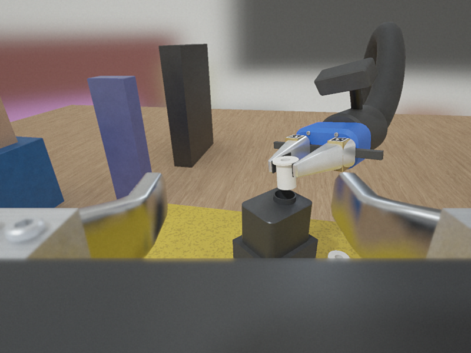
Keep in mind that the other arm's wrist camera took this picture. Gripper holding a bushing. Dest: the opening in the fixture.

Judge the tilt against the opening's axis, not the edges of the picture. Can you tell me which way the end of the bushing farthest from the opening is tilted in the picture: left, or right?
Left
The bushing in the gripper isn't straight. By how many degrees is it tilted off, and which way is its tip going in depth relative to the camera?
5.7°, tip toward the camera
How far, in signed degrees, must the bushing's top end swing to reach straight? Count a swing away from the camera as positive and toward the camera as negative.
-5.7°
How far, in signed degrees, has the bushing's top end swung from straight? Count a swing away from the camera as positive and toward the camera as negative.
+5.7°
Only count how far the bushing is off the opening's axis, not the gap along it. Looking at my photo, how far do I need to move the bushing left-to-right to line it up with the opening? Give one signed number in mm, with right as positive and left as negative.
-1.5 mm
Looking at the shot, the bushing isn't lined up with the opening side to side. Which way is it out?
Right
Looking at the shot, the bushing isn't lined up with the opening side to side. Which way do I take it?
Left
